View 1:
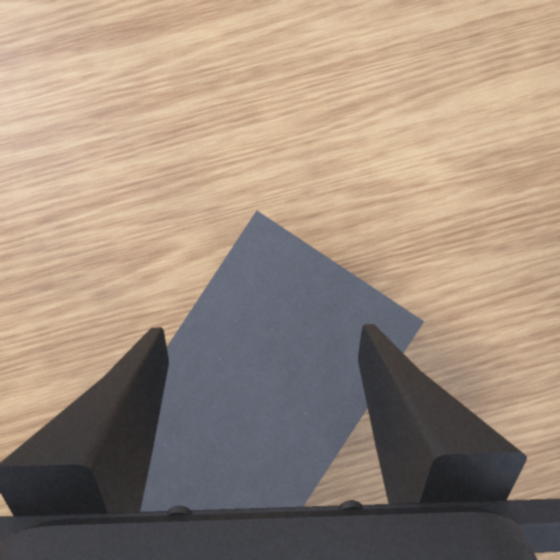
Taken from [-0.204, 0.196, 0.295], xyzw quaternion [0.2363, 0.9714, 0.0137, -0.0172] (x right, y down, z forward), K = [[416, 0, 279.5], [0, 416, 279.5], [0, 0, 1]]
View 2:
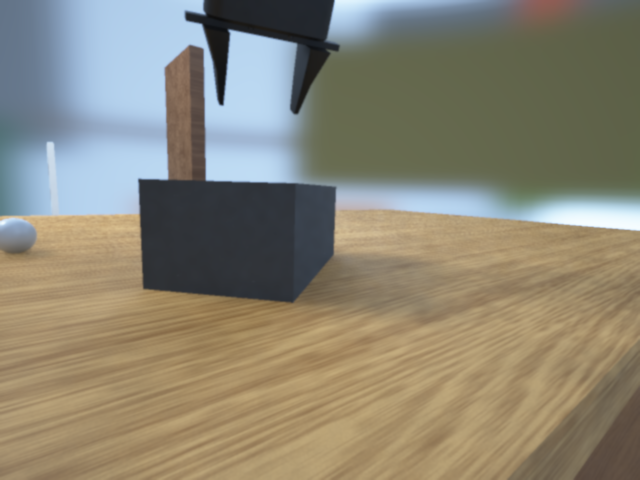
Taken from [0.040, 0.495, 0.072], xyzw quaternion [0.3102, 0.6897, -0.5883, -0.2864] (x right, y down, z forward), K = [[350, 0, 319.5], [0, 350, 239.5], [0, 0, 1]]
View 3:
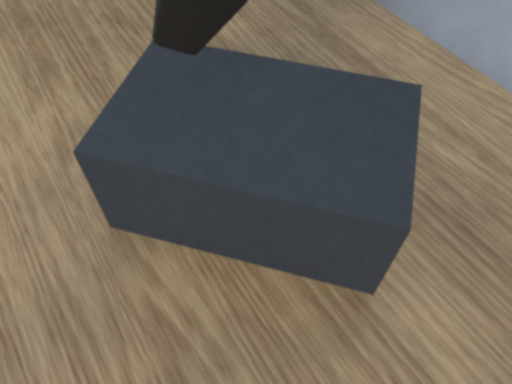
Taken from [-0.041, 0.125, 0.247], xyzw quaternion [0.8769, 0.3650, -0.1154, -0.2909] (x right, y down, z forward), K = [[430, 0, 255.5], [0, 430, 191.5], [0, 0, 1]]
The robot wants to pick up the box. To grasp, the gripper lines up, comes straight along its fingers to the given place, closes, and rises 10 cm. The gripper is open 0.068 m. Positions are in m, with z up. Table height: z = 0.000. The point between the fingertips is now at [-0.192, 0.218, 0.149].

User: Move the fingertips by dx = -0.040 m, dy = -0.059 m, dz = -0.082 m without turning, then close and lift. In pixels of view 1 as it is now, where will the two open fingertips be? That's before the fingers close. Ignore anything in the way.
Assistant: [217, 189] and [341, 189]

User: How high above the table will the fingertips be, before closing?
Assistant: 0.067 m

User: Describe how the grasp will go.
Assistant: It slips out as the fingers close.
